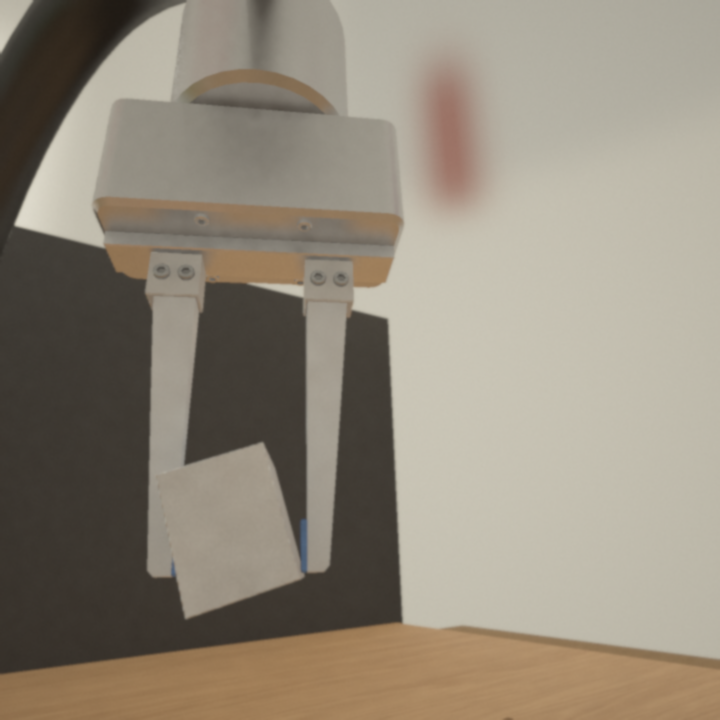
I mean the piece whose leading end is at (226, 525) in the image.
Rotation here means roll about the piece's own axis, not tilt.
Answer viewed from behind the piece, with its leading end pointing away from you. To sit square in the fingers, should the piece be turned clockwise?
no
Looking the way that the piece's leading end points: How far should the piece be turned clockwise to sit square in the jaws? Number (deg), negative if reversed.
-17
